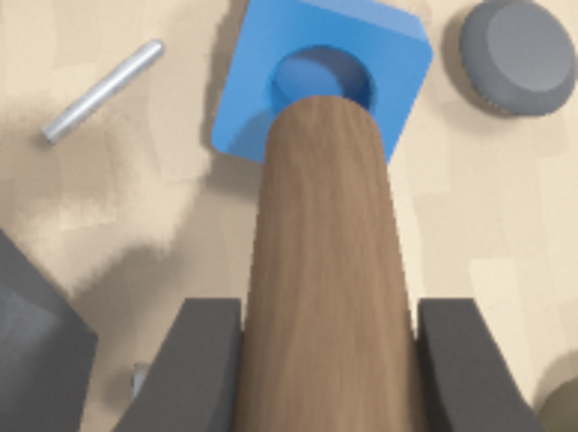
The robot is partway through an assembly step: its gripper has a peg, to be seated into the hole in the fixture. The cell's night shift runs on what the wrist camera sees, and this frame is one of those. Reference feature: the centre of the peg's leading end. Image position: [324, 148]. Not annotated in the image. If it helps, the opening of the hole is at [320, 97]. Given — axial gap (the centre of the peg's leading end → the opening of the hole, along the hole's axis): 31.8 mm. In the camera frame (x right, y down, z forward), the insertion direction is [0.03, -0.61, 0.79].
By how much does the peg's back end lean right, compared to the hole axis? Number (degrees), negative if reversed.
1
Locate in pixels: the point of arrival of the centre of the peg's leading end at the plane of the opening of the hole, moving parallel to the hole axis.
[324, 98]
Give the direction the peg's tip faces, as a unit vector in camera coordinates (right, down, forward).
[0.01, -0.61, 0.79]
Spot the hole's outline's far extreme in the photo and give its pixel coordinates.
[320, 143]
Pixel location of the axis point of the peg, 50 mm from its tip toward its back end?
[327, 267]
